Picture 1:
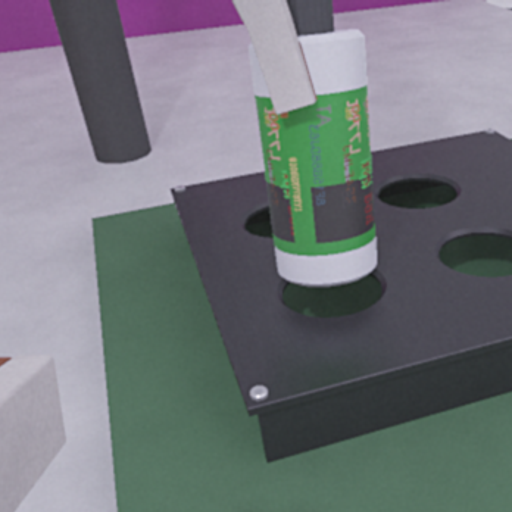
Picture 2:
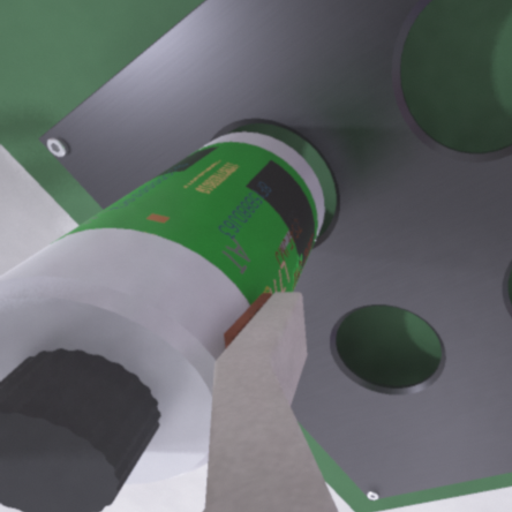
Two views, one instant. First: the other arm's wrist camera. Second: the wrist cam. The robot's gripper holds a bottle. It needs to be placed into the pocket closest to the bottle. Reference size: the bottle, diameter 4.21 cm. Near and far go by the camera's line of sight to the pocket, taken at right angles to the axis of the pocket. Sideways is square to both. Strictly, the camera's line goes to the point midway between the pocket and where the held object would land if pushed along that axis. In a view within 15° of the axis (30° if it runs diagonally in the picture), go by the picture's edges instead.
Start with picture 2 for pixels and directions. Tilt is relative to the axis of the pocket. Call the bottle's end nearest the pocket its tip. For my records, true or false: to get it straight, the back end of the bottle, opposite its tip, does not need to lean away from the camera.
False
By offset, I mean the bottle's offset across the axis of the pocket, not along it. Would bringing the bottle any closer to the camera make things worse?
Yes
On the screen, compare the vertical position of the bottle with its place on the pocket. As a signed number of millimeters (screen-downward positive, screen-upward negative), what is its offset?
-0.9 mm
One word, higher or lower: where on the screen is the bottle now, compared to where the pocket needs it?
higher
